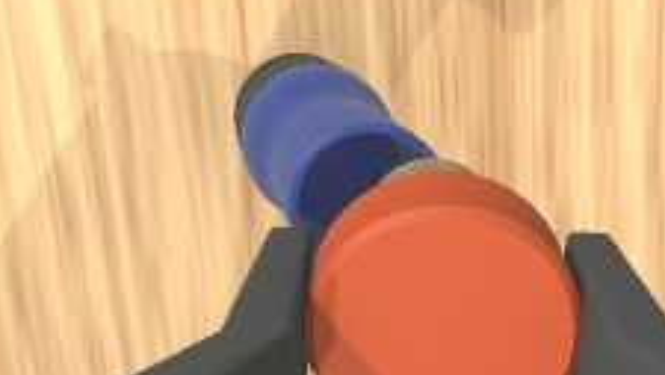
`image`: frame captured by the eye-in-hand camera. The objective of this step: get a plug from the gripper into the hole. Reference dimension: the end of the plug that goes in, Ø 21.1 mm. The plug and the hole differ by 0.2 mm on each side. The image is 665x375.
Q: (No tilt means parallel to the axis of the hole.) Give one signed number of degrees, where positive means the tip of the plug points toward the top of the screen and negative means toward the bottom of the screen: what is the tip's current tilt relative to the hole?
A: 8.5

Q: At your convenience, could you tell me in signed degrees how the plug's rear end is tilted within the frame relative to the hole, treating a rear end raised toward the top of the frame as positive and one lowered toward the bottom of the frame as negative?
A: -8.5°

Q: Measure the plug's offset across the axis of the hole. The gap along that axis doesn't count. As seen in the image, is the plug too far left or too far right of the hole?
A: Too far right

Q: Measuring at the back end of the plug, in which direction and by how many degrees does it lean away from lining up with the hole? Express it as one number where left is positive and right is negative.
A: +10.8°

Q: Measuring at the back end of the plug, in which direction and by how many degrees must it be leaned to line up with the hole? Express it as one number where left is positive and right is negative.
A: -10.8°

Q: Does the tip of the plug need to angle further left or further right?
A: Further left
